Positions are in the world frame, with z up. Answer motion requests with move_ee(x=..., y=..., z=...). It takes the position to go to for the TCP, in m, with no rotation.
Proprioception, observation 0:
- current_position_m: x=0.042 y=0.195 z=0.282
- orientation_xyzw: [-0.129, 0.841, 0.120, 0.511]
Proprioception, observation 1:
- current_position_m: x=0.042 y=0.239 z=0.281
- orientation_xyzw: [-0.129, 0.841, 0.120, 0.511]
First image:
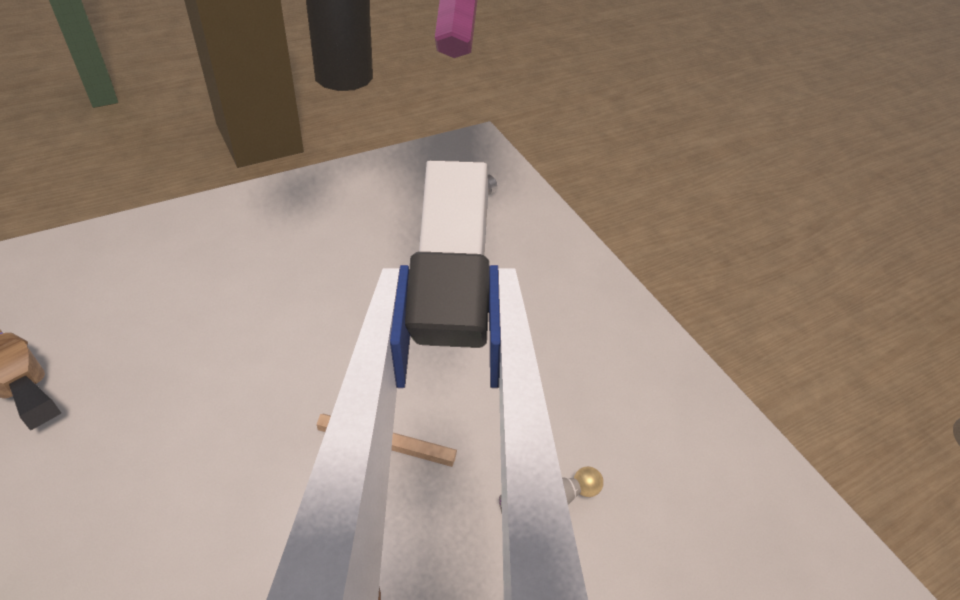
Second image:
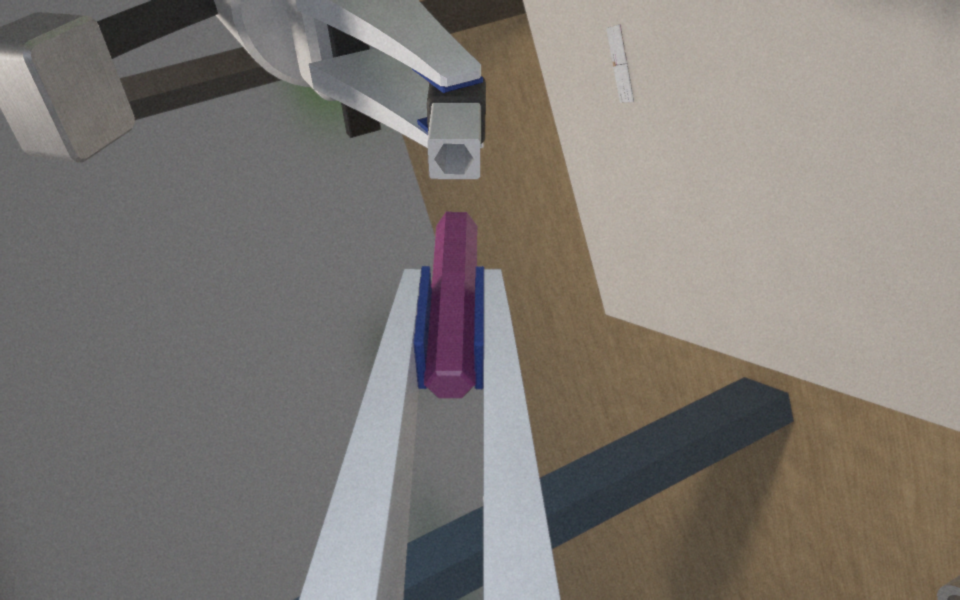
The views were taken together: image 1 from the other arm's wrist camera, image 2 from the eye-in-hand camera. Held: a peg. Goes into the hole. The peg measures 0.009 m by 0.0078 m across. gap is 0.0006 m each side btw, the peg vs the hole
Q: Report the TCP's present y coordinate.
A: 0.239 m
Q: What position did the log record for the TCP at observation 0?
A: x=0.042 y=0.195 z=0.282
